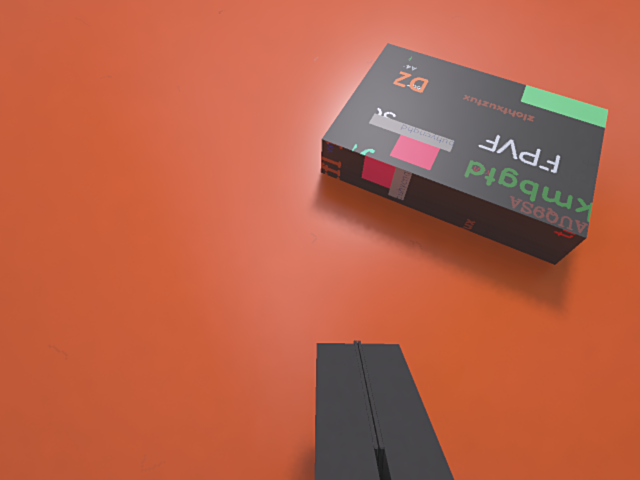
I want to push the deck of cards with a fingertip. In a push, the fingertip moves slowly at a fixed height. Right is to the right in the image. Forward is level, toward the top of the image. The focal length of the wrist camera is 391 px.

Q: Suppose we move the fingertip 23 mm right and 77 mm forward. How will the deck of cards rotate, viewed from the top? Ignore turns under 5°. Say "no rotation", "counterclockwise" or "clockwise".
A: clockwise

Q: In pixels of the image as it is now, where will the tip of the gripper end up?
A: (411, 148)

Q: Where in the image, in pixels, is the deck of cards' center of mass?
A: (462, 141)

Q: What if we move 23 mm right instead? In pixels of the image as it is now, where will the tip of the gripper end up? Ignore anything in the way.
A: (449, 384)

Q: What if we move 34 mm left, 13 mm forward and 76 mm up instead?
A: (43, 53)

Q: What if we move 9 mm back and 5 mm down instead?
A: (355, 427)

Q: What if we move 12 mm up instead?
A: (360, 373)
